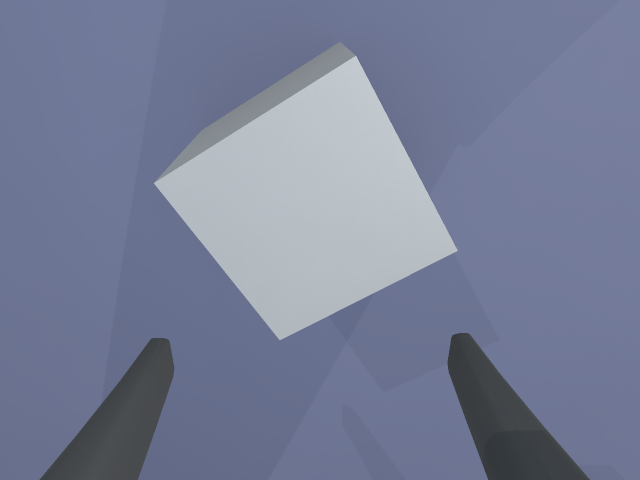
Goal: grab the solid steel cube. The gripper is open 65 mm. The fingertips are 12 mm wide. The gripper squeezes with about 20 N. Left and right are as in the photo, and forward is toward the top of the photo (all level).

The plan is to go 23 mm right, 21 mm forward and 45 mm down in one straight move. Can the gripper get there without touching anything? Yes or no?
No
